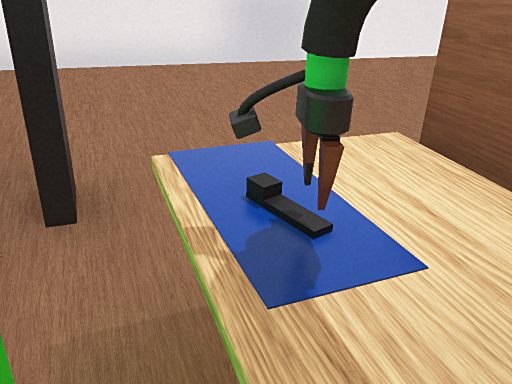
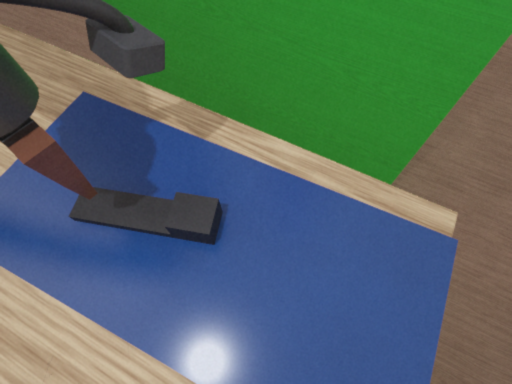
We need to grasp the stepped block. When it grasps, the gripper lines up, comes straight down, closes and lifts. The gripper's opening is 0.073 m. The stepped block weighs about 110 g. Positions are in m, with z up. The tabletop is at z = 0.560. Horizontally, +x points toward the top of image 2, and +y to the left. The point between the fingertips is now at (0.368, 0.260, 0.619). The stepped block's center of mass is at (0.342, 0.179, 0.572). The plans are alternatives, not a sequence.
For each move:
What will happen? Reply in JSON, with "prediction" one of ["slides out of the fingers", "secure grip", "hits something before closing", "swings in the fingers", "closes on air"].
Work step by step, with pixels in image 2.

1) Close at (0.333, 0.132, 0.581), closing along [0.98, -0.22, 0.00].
Open fingertips: (192, 253) and (213, 188)
Their height above the table: 0.021 m
Way in: clear.
The fingers overlap it by 0.015 m from their tips.
Width at the pads: 0.038 m
Once gripped, the pads press on it head-on.
Weight: about 110 g
Center of mass: (162, 215), 0.047 m horizontally from the middle of where it's gripped
The pads can hold that.
Answer: {"prediction": "secure grip"}

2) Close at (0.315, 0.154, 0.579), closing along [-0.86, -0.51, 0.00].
Open fingertips: (167, 208) and (197, 268)
Their height above the table: 0.019 m
Way in: clear.
The fingers overlap it by 0.017 m from their tips.
They meet a corner or a slope.
That's too steep for friction to hold.
Answer: {"prediction": "slides out of the fingers"}

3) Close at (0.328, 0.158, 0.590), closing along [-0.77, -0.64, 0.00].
Open fingertips: (156, 195) and (196, 248)
Their height above the table: 0.030 m
Way in: clear.
The fingers overlap it by 0.005 m from their tips.
They meet a corner or a slope.
That's too steep for friction to hold.
Answer: {"prediction": "slides out of the fingers"}

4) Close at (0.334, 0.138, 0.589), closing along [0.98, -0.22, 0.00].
Open fingertips: (185, 250) and (207, 184)
Their height above the table: 0.029 m
Way in: clear.
The fingers overlap it by 0.007 m from their tips.
Width at the pads: 0.038 m
Once gripped, the pads press on it head-on.
Weight: about 110 g
Center of mass: (162, 215), 0.042 m horizontally from the middle of where it's gripped
The pads can hold that.
Answer: {"prediction": "secure grip"}

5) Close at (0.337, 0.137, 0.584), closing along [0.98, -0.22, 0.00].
Open fingertips: (187, 248) and (208, 184)
Their height above the table: 0.024 m
Way in: clear.
The fingers overlap it by 0.012 m from their tips.
Width at the pads: 0.038 m
Once gripped, the pads press on it head-on.
Weight: about 110 g
Center of mass: (162, 215), 0.042 m horizontally from the middle of where it's gripped
The pads can hold that.
Answer: {"prediction": "secure grip"}
